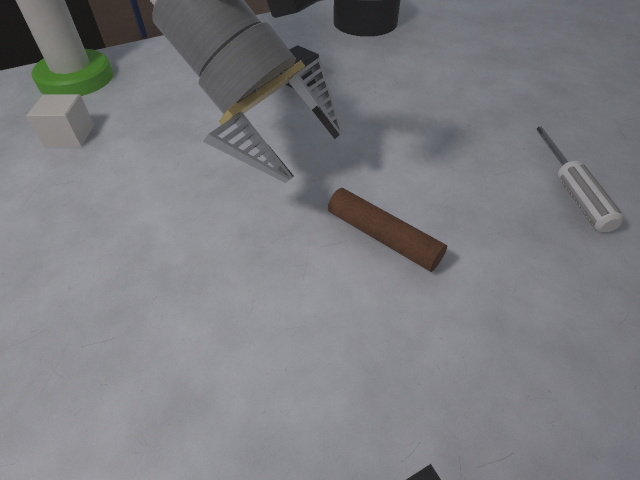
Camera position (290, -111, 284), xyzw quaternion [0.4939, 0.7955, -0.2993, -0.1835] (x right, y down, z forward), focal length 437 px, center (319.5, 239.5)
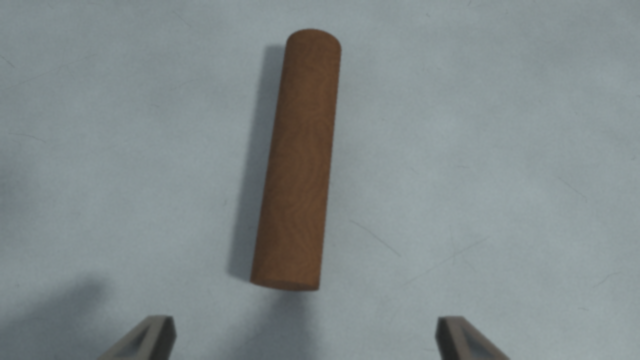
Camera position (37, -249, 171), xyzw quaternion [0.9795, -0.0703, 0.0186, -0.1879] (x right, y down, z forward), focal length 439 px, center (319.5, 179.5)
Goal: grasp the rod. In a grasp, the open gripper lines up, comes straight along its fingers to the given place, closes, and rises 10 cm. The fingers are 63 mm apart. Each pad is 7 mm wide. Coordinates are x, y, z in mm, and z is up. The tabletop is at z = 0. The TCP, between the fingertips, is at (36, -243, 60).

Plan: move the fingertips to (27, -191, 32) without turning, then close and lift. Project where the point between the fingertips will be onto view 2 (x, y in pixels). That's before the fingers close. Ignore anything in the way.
(262, 177)

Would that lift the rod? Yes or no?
No

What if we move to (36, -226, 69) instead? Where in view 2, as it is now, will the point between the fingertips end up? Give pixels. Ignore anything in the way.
(296, 250)

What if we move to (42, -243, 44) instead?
(329, 326)
